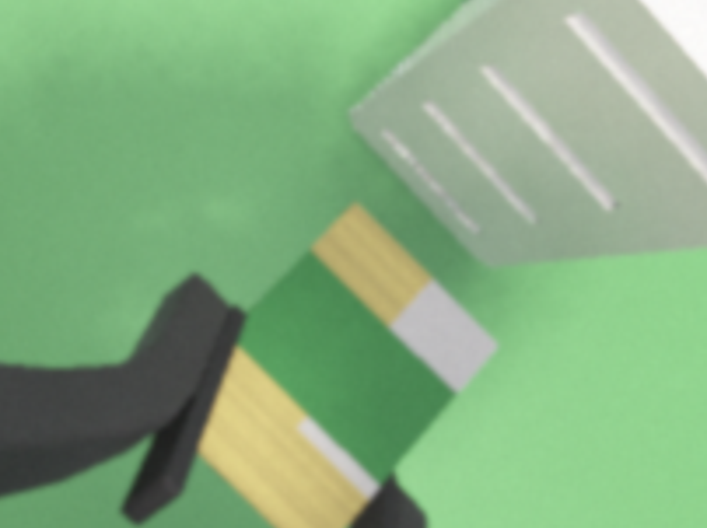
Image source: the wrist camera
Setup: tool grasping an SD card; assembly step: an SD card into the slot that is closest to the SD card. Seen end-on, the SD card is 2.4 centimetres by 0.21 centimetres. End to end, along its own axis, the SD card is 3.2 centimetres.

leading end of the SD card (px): (425, 274)
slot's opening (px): (551, 138)
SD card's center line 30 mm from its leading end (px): (246, 471)
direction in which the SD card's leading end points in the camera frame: [0.65, -0.67, 0.36]
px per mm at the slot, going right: 7.8
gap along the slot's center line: 25.0 mm
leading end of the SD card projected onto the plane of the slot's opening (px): (558, 135)
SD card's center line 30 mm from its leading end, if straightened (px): (242, 467)
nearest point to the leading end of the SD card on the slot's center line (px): (421, 275)
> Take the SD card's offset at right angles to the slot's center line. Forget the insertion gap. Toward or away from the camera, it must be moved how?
Away from the camera
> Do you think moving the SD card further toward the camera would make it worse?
Yes
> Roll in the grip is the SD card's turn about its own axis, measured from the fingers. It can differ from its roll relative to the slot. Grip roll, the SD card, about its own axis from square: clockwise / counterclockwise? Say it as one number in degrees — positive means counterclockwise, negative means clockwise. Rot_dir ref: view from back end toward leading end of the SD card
12
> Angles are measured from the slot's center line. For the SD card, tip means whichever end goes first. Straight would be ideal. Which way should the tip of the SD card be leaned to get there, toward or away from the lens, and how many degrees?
Toward the lens, 3°
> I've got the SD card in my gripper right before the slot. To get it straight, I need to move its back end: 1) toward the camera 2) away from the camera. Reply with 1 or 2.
2
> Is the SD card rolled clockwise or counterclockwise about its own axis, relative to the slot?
counterclockwise
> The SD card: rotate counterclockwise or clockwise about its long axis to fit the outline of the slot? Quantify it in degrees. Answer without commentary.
clockwise, 5 degrees
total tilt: 3 degrees
